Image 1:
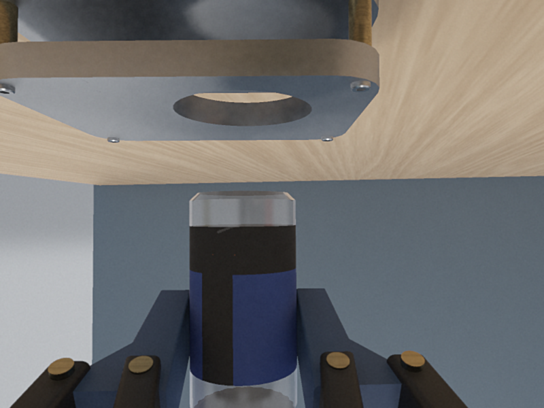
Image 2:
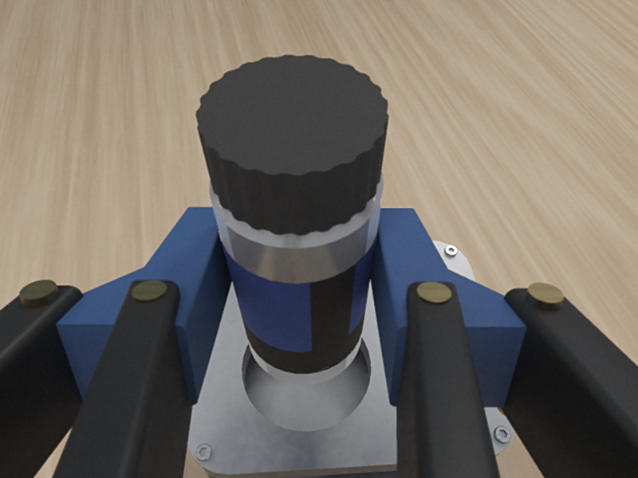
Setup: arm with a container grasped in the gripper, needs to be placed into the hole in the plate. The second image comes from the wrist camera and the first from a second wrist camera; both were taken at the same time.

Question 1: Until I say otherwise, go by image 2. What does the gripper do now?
It's lined up and straight, so push it straight in.
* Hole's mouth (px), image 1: (243, 111)
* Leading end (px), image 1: (242, 193)
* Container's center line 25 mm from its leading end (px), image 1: (243, 286)
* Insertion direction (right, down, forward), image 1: [0.00, -1.00, 0.03]
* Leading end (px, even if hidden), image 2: (305, 333)
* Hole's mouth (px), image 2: (306, 364)
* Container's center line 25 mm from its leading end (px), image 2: (302, 279)
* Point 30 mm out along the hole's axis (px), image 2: (304, 314)
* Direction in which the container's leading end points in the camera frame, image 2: [0.00, 0.61, 0.79]
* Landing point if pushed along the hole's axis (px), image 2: (306, 369)
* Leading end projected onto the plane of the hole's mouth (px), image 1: (242, 109)

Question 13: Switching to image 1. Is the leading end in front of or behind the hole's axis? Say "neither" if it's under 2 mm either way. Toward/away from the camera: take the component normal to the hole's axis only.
neither

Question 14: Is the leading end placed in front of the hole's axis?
Yes
